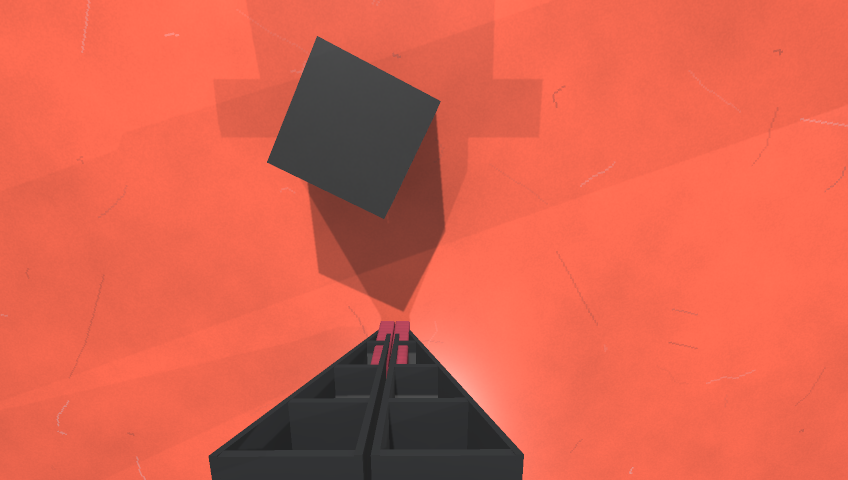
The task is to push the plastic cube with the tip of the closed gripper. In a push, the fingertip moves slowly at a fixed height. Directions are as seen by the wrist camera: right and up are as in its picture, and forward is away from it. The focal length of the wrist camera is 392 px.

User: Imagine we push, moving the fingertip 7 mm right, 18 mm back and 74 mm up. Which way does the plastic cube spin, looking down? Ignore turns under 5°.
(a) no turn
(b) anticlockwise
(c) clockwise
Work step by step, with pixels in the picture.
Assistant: The push goes from [395, 338] to [413, 129].
In the picture, it goes mostly up.
The center of mass is at [362, 134]. Projected to the push's height, it's at [366, 135].
The push's line passes right of the center of mass.
Pushing up, right of the center of mass, turns it counterclockwise.
Answer: b
